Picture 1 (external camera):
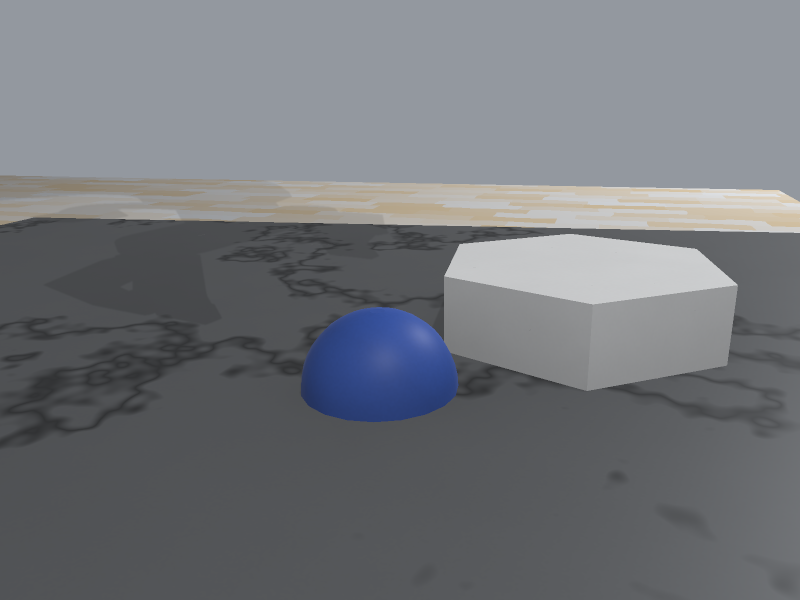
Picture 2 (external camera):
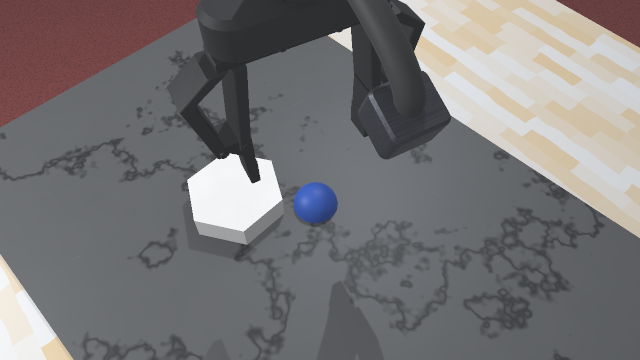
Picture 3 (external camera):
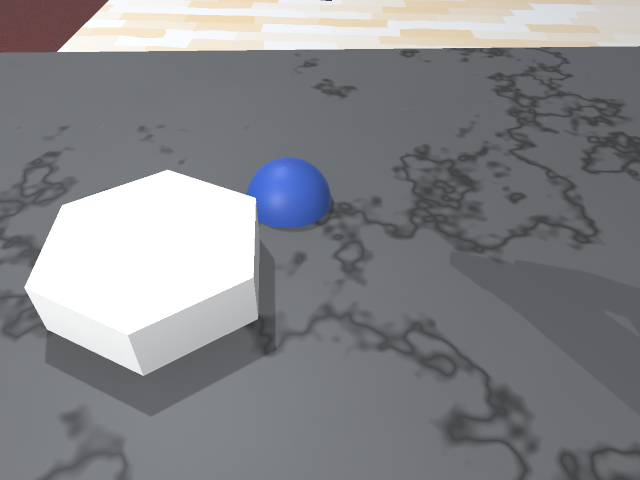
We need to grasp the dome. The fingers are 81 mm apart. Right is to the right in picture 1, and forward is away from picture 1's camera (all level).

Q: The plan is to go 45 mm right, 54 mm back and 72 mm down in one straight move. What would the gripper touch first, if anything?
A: Nothing
